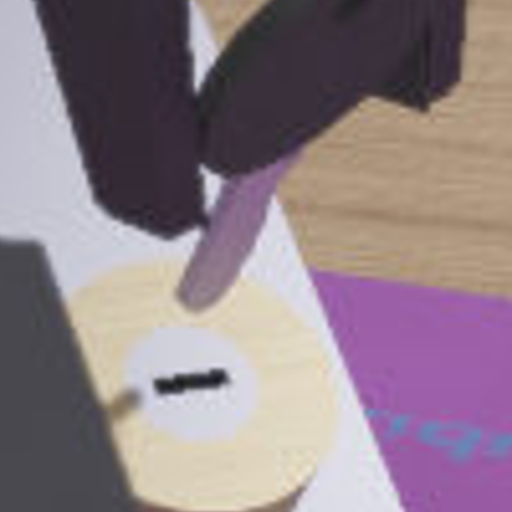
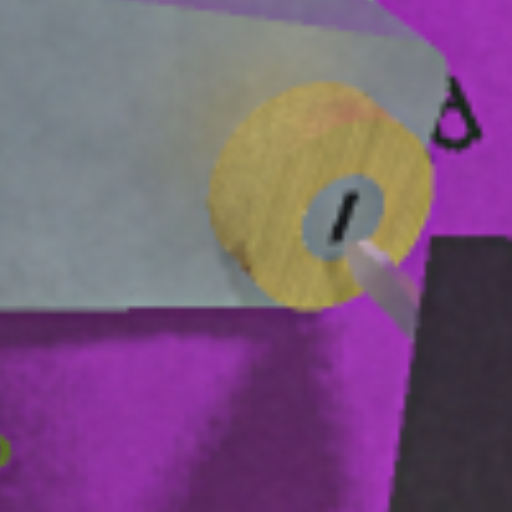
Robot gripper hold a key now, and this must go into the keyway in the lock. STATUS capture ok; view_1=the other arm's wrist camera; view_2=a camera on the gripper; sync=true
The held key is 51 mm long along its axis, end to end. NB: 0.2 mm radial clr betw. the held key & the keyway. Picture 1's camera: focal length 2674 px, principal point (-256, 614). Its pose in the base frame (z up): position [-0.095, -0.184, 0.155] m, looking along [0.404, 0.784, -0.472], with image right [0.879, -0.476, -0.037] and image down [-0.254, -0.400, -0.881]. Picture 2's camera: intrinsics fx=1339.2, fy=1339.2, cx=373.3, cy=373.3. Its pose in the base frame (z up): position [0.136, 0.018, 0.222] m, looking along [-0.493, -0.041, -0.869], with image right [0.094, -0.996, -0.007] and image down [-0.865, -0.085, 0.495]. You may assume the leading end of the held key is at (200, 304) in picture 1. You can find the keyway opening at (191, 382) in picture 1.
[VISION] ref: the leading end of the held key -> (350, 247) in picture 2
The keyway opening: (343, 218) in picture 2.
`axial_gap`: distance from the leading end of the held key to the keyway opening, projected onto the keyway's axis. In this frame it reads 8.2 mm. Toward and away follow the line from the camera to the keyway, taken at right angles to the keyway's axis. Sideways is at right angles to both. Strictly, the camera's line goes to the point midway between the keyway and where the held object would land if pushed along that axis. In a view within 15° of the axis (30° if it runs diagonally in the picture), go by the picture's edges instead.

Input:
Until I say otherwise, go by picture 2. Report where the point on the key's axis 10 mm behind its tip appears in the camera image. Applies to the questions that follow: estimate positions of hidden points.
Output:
(390, 286)

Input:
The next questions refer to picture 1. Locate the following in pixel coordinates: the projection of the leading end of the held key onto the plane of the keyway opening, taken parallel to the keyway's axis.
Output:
(179, 350)

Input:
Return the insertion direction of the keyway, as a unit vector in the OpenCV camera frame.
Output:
[-0.11, 0.47, 0.87]

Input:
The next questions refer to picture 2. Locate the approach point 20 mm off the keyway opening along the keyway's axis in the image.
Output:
(420, 293)

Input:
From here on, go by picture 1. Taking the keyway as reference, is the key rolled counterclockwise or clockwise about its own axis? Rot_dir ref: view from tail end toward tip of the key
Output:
Counterclockwise

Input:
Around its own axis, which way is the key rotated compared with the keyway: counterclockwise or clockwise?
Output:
Counterclockwise

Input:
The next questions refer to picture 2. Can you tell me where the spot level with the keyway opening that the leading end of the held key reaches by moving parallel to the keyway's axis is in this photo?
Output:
(320, 217)

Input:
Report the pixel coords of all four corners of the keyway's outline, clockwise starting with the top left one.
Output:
(346, 191), (359, 192), (340, 243), (327, 243)

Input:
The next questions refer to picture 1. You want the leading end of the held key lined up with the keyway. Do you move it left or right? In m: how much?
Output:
Right, 0.0025 m

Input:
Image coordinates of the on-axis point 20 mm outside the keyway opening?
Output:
(246, 266)

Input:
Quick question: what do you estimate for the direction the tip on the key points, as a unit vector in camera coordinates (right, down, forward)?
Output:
[-0.11, 0.47, 0.87]

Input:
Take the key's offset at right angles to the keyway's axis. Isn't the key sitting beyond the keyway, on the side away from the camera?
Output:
Yes

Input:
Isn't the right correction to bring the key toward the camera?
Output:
Yes

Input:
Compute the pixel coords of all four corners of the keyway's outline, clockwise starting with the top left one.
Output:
(150, 378), (225, 367), (232, 386), (156, 397)

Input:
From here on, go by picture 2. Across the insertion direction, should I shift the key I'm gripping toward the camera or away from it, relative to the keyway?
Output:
I should shift it away from the camera.
